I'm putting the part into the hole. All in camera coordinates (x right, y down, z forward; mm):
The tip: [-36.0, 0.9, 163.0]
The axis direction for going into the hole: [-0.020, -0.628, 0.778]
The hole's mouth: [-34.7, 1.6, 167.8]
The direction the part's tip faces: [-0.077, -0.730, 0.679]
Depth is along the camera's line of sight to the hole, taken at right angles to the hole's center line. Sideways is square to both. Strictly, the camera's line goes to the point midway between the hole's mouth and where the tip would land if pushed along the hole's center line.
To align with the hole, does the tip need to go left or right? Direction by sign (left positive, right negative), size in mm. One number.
-2.4
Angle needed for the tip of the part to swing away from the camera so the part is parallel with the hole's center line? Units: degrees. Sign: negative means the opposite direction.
7
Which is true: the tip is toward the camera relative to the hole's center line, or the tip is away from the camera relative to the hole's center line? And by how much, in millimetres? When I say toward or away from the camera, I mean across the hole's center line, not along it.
toward, 2.9 mm
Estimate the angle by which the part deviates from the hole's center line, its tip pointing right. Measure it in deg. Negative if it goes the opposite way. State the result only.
-6
